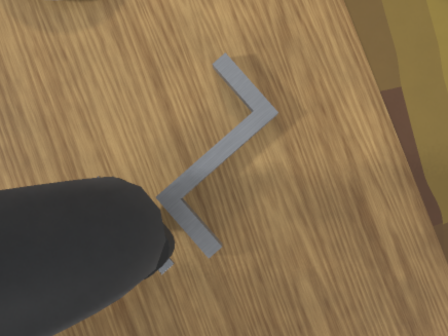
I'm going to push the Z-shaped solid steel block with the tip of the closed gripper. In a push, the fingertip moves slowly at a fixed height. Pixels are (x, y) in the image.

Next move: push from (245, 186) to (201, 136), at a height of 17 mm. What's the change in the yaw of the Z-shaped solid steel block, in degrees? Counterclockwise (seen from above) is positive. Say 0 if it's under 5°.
0
